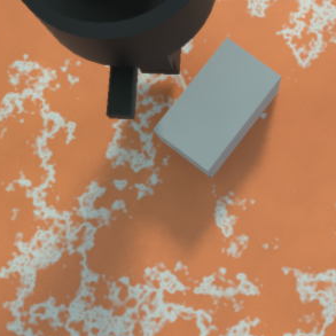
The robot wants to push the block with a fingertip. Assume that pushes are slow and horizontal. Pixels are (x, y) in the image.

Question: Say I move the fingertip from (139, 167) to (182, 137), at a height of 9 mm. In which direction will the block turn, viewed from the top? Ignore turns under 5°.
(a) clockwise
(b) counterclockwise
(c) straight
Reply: c

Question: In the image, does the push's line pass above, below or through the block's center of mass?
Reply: Through it

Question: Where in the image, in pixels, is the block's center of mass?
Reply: (219, 109)

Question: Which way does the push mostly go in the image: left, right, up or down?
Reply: right
